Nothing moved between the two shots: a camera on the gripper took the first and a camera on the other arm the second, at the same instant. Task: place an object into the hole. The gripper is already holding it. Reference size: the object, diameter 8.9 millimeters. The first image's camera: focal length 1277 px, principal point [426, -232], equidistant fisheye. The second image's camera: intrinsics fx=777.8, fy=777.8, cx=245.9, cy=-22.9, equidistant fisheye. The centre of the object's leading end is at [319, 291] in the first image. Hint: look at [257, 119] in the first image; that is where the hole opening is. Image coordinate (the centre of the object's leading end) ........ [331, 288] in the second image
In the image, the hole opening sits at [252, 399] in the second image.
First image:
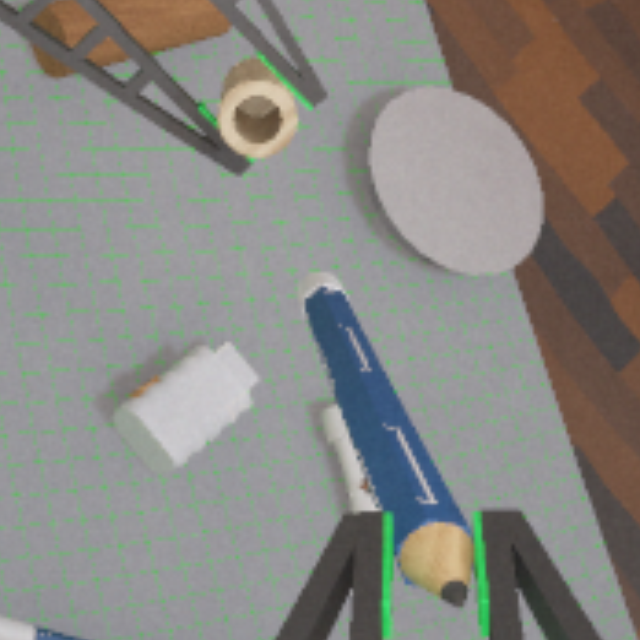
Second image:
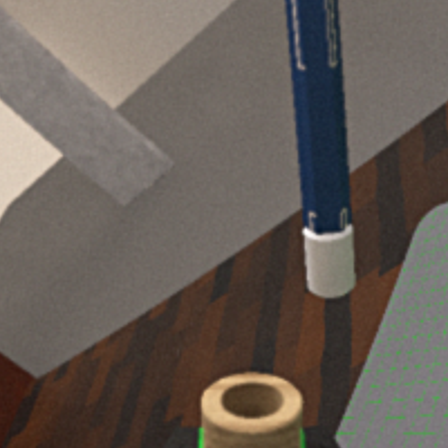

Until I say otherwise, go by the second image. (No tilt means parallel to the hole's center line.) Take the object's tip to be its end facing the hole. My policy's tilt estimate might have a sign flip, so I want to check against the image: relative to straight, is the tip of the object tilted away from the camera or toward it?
The tip is tilted away from the camera.

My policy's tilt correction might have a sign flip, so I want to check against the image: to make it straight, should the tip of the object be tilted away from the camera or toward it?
The tip should be tilted toward the camera.

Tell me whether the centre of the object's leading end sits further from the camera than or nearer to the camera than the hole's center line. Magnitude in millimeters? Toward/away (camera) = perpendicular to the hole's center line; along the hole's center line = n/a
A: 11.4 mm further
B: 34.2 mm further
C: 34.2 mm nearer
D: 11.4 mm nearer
B

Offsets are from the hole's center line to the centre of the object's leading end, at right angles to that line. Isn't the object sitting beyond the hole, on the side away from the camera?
Yes

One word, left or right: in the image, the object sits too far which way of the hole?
right

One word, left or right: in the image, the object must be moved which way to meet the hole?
left

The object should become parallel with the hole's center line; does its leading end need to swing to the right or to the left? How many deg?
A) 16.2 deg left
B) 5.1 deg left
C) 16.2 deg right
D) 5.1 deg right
B

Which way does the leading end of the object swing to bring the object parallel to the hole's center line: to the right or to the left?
left
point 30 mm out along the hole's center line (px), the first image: [258, 151]
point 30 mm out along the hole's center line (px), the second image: [252, 225]
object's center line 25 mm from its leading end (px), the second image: [324, 169]
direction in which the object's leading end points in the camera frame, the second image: [0.09, 0.98, 0.15]
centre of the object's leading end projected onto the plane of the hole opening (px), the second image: [331, 293]
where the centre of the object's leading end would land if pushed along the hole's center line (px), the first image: [318, 290]

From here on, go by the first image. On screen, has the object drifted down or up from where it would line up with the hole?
Down

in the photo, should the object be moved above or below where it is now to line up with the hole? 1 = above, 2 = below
1

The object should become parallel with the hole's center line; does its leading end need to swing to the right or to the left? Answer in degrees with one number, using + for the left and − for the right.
-2.2

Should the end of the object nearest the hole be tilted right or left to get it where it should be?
right
